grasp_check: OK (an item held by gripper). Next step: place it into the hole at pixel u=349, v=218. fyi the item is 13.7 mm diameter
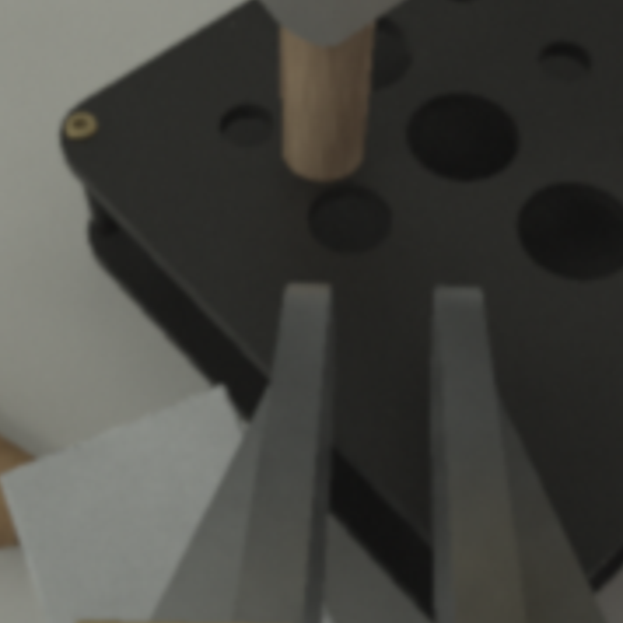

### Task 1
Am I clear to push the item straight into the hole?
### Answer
Not yet. Move the item 4.6 mm to the right and 14.1 mm toward the viewer. Then slide it straight in.
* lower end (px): (323, 148)
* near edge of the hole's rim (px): (349, 254)
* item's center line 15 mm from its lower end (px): (325, 88)
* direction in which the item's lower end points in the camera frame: [-0.04, 0.58, 0.81]
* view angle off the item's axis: 40°
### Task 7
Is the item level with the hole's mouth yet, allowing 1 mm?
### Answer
yes
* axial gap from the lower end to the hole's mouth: 0.4 mm
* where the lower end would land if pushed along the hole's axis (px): (323, 150)
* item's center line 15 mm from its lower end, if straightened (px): (323, 90)
